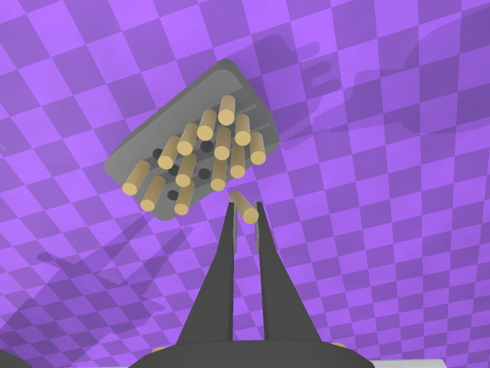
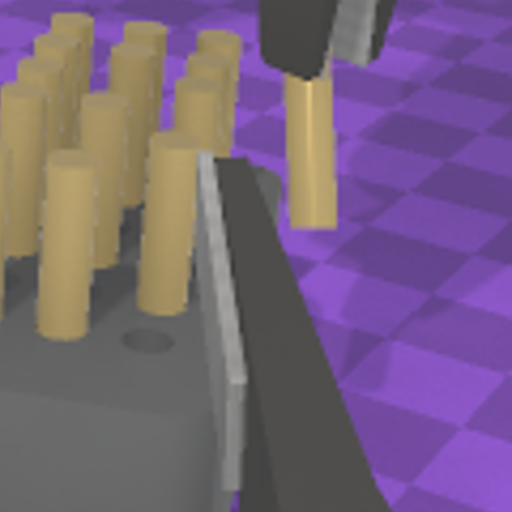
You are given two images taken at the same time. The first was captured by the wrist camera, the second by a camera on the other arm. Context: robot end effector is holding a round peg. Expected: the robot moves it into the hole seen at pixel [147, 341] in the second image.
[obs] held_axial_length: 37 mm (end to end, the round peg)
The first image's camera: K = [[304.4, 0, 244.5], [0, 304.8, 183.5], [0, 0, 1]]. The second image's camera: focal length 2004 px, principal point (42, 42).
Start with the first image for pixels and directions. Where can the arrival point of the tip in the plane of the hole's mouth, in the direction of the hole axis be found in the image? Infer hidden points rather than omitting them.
(235, 190)
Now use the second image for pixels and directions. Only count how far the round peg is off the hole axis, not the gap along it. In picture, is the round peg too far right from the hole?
Yes
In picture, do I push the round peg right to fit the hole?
No
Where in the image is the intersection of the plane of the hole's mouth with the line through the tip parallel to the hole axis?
(309, 267)
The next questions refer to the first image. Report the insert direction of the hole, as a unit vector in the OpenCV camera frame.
[-0.01, -0.50, 0.87]
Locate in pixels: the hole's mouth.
(173, 195)
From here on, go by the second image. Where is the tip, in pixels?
(313, 227)
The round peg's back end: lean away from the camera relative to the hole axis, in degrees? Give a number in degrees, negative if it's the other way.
21
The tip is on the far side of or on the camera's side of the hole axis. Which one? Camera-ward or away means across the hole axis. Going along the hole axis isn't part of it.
Far side
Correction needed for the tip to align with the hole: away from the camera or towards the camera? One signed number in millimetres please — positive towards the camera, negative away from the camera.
26.6
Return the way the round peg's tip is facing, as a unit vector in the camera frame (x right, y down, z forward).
[0.03, 1.00, -0.06]
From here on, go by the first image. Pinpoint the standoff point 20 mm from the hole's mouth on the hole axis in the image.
(165, 218)
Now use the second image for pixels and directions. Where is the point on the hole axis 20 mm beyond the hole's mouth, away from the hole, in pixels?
(160, 188)
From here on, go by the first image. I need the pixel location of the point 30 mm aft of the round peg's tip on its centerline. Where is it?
(246, 211)
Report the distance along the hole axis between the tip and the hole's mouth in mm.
5.9 mm
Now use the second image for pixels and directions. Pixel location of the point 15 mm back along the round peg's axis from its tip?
(309, 113)
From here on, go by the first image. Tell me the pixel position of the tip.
(235, 196)
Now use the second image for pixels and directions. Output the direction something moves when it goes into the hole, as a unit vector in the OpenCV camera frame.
[-0.06, 0.95, 0.32]
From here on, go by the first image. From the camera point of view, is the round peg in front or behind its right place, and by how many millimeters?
In front, 10.3 mm
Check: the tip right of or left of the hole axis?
Right
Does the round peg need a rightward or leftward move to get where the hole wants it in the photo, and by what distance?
Leftward, 31.2 mm
